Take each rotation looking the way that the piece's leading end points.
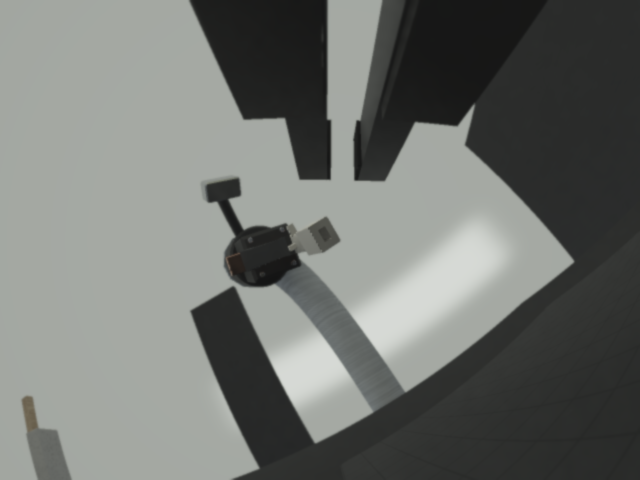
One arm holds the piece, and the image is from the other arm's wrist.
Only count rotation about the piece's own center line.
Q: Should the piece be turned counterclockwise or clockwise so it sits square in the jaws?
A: counterclockwise
